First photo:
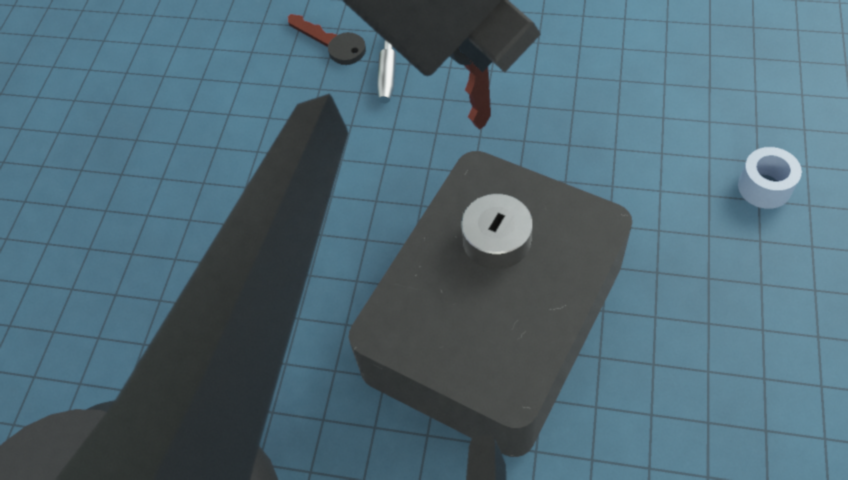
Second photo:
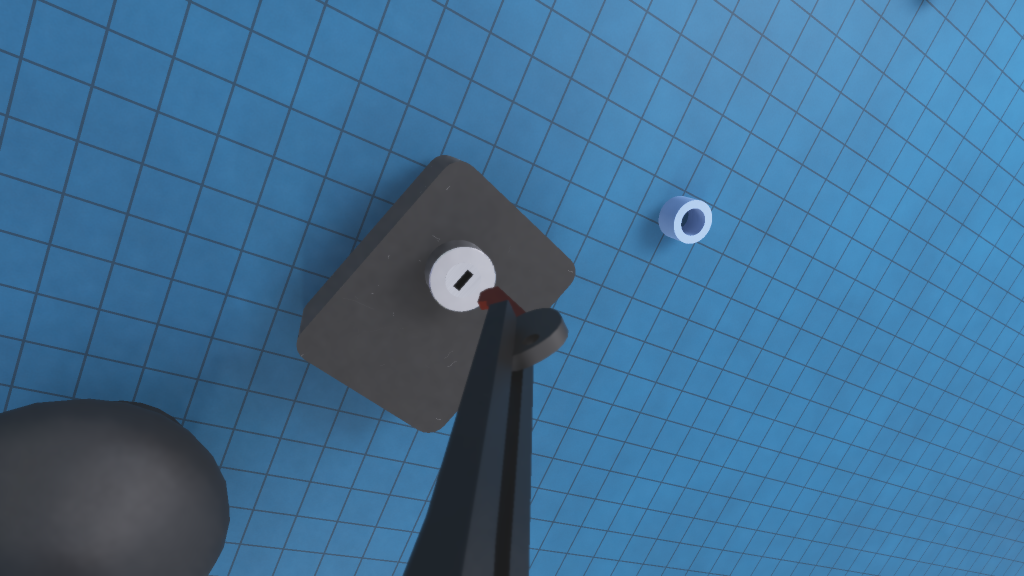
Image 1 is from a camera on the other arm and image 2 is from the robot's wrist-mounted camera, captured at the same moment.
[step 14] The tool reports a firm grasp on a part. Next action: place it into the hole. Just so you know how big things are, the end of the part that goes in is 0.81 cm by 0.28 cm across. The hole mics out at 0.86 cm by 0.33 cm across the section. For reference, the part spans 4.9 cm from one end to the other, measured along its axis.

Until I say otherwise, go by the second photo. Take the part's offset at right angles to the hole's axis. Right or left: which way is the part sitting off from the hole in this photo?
left
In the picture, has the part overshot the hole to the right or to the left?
It has overshot to the left.
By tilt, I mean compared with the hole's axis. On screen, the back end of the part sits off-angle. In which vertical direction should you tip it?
Down
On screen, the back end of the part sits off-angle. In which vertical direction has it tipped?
Up
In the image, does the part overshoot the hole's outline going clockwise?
Yes.
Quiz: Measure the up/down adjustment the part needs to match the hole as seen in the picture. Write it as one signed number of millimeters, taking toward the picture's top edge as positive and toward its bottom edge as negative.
-10.1 mm
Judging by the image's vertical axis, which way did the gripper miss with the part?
Up
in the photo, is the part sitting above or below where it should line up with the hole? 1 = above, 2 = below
1
